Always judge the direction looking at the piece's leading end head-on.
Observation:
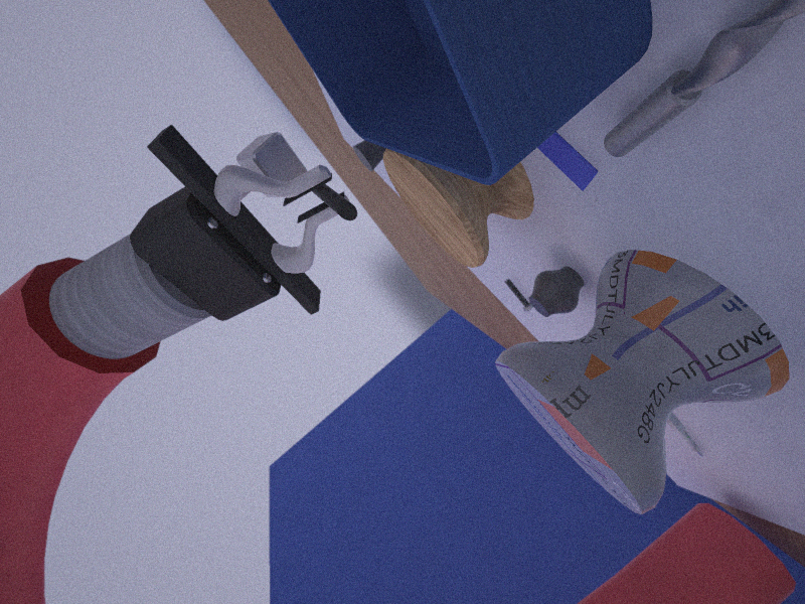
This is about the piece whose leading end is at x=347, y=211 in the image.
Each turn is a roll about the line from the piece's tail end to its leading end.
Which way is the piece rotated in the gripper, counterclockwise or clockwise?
Counterclockwise
